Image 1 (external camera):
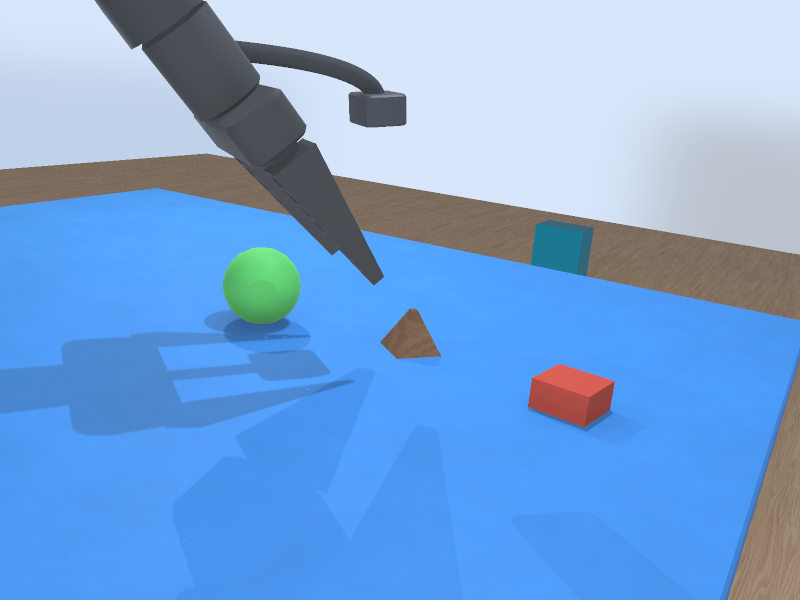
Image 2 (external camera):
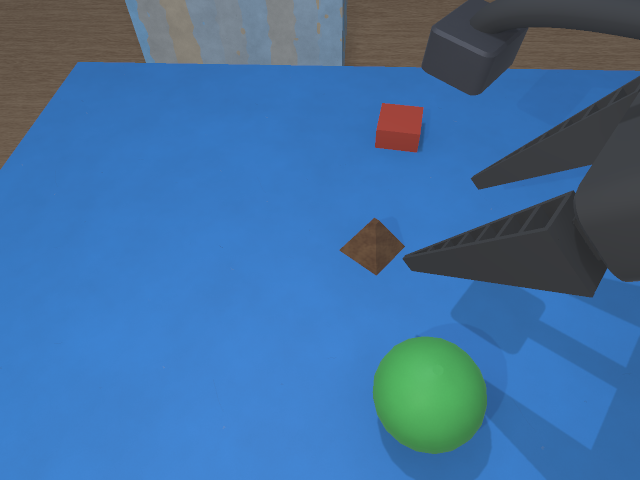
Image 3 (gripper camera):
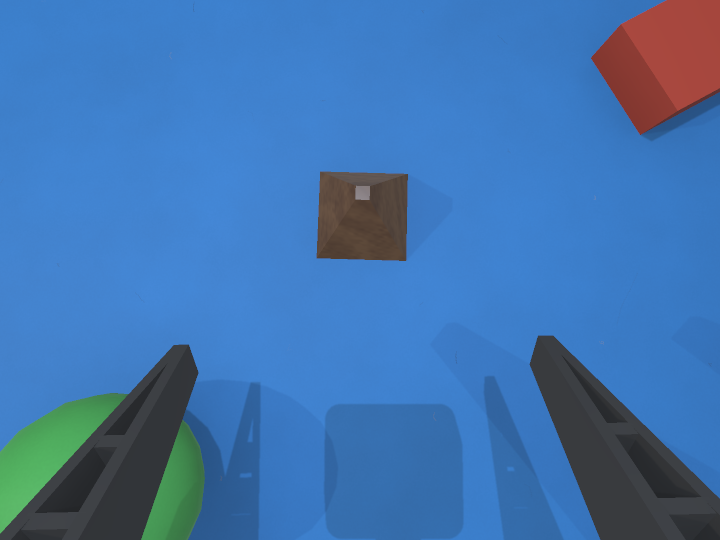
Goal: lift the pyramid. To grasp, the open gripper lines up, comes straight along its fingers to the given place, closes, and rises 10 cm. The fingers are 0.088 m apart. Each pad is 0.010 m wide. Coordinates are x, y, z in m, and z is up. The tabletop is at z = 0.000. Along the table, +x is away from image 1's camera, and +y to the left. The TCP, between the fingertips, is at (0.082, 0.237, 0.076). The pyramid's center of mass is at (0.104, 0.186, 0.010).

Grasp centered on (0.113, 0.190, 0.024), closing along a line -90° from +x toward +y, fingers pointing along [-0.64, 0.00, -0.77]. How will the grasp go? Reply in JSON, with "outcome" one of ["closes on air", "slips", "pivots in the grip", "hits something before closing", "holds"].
{"outcome": "slips"}
